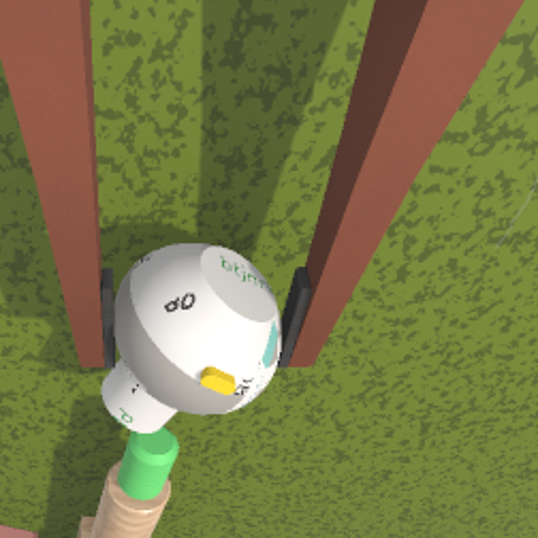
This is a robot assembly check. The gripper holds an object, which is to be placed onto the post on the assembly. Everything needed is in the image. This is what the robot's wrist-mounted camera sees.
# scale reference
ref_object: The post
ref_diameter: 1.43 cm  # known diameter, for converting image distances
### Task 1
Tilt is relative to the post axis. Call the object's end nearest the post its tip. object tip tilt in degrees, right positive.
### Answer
-18.8
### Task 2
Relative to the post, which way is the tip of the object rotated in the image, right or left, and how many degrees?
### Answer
Left, 18.8 degrees
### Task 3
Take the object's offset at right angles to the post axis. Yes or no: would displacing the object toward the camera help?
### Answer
No
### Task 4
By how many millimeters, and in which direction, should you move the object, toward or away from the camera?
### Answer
2.5 mm away from the camera
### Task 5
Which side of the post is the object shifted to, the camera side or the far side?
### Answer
The camera side, 2.5 mm.
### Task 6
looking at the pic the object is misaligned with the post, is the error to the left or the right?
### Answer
to the left
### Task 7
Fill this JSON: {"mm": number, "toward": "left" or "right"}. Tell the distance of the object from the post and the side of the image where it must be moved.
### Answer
{"mm": 8.6, "toward": "right"}
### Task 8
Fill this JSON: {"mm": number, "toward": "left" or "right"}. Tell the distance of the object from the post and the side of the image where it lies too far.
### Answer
{"mm": 8.6, "toward": "left"}
